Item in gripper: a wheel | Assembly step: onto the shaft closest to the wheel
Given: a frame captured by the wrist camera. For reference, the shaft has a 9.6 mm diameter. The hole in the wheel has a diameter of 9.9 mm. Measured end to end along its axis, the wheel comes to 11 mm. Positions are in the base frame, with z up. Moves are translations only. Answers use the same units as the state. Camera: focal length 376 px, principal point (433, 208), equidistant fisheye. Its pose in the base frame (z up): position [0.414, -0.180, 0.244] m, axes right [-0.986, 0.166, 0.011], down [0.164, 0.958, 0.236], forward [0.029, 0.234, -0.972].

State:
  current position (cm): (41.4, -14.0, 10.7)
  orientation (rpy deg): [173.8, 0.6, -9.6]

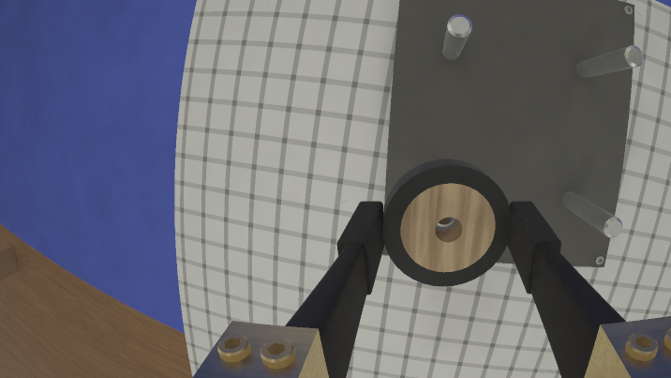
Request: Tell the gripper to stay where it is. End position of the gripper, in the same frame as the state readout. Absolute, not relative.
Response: (41.4, -14.0, 10.7)

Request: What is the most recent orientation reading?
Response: [173.8, 0.6, -9.6]

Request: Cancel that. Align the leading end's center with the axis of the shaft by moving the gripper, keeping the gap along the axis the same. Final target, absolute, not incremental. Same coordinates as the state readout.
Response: (41.4, -14.0, 10.7)
